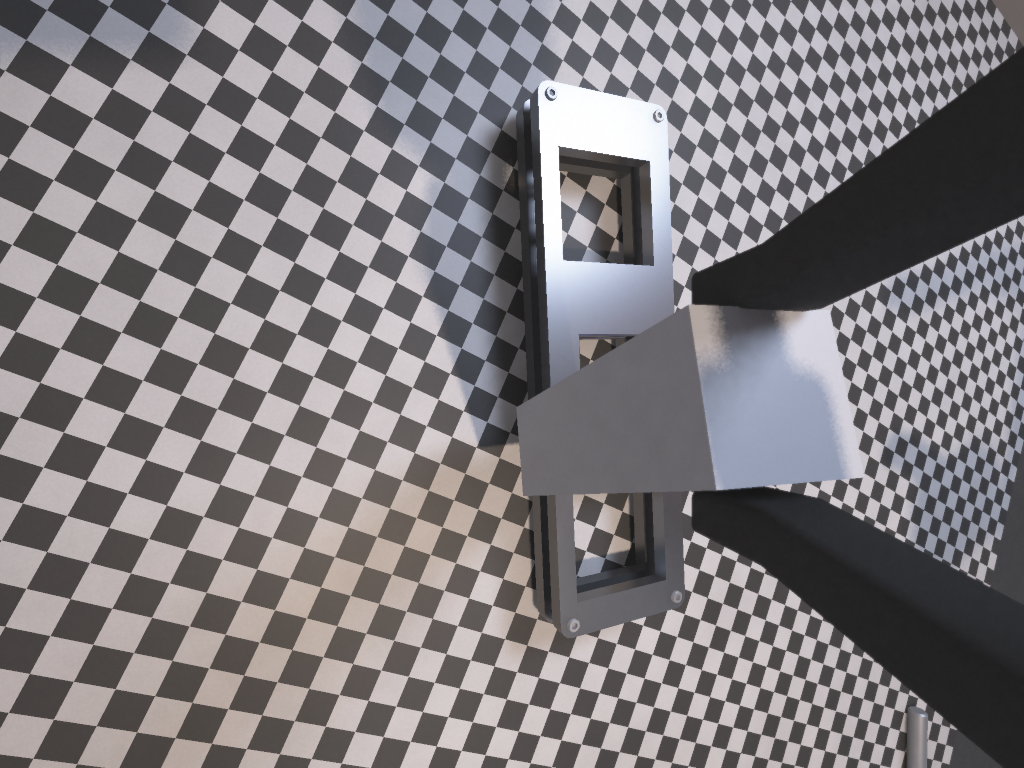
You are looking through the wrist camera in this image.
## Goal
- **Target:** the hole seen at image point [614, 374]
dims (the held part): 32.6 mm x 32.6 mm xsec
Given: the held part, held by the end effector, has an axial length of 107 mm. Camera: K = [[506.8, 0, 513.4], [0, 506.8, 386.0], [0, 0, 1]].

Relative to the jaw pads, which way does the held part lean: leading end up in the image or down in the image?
down
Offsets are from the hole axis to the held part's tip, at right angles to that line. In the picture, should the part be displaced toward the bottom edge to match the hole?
No
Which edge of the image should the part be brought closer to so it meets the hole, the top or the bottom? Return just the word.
top
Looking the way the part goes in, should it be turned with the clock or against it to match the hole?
Against it
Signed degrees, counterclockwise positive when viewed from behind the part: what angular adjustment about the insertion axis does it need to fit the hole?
+3
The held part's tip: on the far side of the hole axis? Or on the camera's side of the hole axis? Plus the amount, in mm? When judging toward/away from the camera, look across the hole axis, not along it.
30.7 mm to the camera's side
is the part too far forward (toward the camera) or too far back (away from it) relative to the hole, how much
too far forward, 30.7 mm
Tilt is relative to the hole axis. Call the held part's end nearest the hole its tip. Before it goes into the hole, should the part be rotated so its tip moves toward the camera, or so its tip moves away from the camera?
It should be rotated so its tip moves toward the camera.
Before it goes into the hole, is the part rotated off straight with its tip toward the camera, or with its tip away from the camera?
It's rotated with its tip away from the camera.
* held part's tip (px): [560, 448]
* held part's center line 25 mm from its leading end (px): [588, 441]
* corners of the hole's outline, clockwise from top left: [580, 335], [644, 335], [647, 410], [583, 415]
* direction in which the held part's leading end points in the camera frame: [-0.28, 0.21, 0.94]
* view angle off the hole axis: 35°
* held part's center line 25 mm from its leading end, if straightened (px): [597, 457]
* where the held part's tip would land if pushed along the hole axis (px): [545, 445]
